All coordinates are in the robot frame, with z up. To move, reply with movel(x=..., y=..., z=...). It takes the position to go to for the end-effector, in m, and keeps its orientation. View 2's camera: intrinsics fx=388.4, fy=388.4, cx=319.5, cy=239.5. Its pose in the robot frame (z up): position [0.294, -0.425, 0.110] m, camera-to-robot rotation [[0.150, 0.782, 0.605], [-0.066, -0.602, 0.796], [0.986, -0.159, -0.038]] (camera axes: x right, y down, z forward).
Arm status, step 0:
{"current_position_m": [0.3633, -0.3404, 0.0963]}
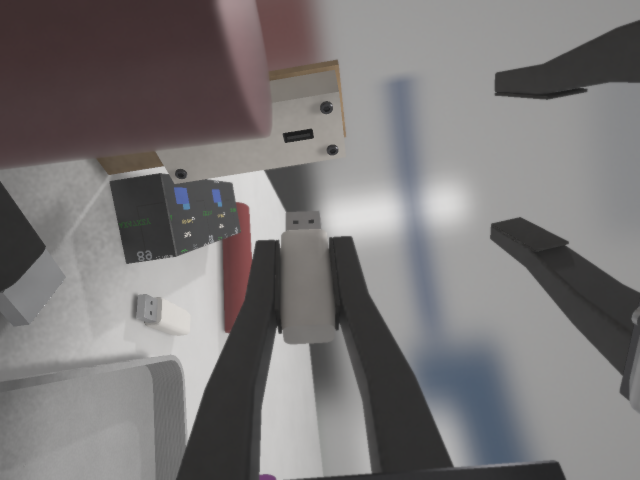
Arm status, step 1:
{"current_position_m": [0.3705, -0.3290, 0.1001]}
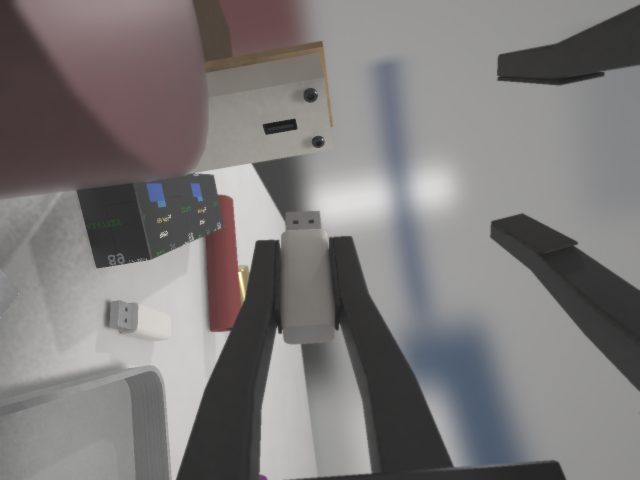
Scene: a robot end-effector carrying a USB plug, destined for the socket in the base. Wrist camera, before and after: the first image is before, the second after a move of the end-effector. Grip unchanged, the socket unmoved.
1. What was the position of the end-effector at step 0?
[0.3633, -0.3404, 0.0963]

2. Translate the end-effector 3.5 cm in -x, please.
movel(x=0.3355, y=-0.3290, z=0.1001)
